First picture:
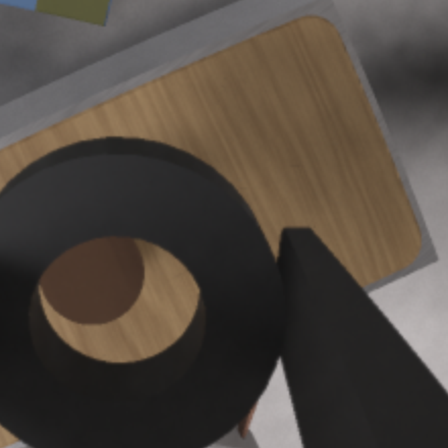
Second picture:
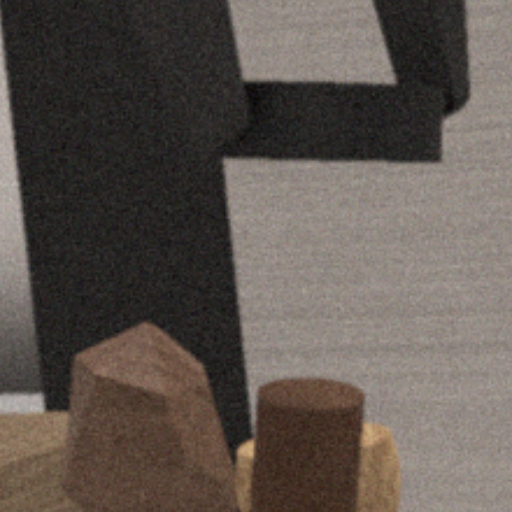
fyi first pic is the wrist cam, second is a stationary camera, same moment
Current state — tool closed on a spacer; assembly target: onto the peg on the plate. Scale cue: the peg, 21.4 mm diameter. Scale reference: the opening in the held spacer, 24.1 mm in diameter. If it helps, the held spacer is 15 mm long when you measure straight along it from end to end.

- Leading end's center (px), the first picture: (119, 288)
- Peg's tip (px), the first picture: (91, 273)
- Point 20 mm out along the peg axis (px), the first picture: (93, 286)
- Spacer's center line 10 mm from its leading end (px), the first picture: (117, 310)
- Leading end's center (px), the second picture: (322, 159)
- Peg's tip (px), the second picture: (311, 393)
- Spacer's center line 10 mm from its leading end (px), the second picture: (323, 108)
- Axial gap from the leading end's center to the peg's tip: 48.7 mm
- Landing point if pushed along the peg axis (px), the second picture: (305, 400)
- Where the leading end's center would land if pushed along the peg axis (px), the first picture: (109, 255)
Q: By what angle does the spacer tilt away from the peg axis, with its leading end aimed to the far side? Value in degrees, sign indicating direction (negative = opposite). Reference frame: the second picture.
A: -11
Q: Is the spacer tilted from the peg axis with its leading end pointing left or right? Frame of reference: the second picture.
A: Right
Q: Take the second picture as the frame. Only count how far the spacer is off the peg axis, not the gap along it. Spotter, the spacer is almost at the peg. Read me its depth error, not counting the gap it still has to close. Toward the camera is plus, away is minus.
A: +5.0 mm
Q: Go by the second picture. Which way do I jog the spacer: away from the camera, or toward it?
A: away
